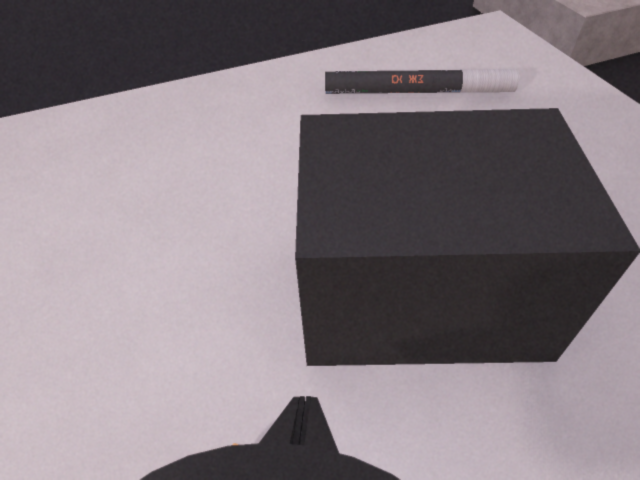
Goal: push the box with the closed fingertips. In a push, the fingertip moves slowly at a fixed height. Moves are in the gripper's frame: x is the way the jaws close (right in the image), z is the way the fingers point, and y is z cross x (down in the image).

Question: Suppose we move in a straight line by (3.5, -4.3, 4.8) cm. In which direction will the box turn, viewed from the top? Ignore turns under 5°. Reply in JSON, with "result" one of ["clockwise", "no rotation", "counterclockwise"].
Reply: {"result": "clockwise"}

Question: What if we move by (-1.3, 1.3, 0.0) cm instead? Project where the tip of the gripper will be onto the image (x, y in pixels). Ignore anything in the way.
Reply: (268, 446)

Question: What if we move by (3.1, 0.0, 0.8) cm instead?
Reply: (396, 398)

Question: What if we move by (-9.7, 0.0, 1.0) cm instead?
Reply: (39, 394)

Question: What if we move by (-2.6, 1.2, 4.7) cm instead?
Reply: (252, 382)

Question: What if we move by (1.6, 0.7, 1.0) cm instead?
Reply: (353, 415)

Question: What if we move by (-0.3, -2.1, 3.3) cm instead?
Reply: (301, 320)
